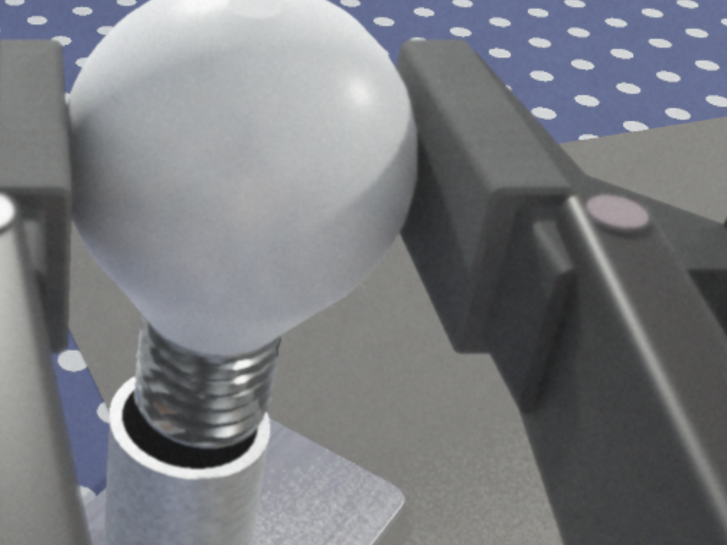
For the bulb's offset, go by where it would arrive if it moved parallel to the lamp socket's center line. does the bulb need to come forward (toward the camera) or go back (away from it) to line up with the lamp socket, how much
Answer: back, 3.5 mm
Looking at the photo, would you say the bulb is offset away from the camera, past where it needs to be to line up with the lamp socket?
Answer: No
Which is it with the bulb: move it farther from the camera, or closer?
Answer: Move it farther from the camera, 3.5 mm.
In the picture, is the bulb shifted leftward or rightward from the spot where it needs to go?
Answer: It's shifted rightward.
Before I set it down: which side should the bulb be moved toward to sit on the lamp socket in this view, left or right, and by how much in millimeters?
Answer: Left, 1.2 millimeters
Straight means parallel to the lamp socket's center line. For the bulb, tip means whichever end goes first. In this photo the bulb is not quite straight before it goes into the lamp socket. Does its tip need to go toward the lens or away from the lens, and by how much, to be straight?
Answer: Toward the lens, 6°
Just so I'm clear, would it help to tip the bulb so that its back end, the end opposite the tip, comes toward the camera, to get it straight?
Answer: No
